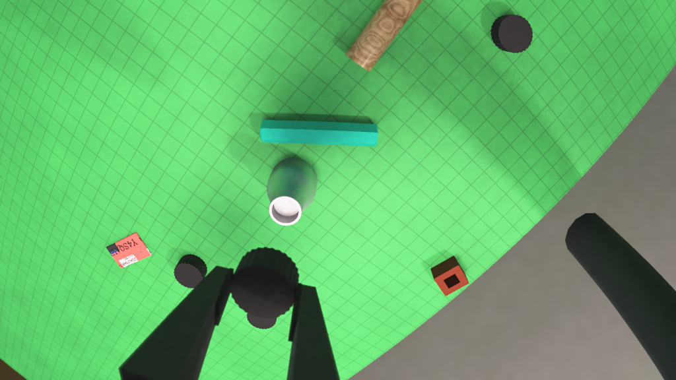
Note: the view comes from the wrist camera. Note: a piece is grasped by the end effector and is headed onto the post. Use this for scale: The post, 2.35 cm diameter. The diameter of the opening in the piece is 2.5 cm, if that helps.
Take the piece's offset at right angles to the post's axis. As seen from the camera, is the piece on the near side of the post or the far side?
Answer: near
